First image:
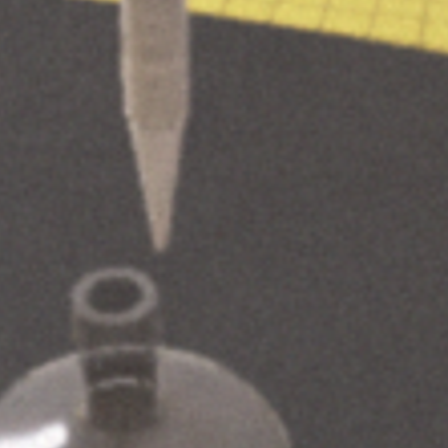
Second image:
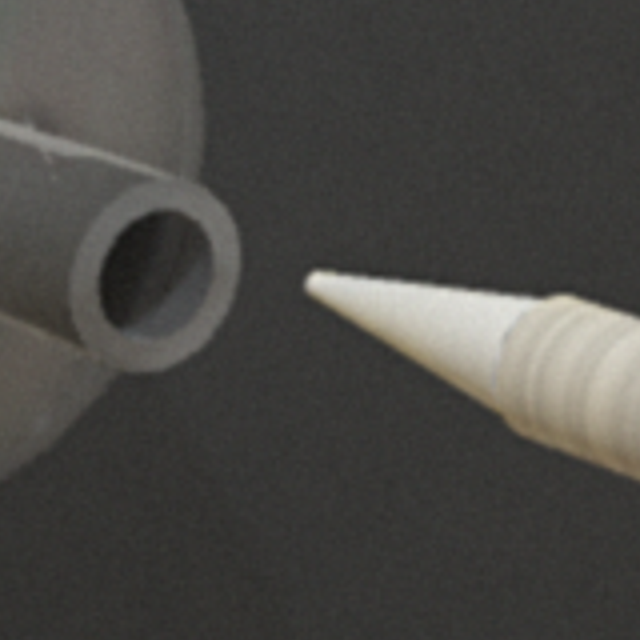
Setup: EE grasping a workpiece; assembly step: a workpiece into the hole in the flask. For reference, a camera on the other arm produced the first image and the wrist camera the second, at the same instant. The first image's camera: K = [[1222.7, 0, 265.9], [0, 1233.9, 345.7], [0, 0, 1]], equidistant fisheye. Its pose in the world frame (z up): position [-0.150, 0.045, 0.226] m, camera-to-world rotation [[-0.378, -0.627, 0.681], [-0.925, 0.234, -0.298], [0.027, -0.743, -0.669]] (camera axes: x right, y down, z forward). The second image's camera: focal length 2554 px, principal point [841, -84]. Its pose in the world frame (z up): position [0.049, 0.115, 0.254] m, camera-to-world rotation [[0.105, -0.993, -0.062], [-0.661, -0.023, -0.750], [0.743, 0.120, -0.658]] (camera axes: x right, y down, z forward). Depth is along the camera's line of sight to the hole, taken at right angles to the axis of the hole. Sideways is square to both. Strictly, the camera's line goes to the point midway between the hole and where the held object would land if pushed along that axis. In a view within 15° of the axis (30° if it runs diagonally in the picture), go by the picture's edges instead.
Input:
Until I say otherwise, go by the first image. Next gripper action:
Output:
Shift the workpiece 8.3 mm left and 2.6 mm towards the camera. Then slide it straight in.
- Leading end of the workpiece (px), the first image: [161, 246]
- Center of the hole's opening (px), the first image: [114, 295]
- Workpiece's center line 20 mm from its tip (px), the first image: [158, 145]
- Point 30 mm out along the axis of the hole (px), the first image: [104, 144]
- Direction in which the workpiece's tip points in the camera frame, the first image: [-0.03, 0.74, 0.67]
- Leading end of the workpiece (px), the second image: [315, 284]
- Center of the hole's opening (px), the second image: [157, 275]
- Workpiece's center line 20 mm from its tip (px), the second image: [489, 345]
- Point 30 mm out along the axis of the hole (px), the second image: [412, 371]
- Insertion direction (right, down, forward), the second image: [-0.74, -0.12, 0.66]
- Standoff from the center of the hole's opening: 7.7 mm
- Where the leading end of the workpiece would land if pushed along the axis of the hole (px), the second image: [254, 262]
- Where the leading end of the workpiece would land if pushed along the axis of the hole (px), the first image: [162, 282]
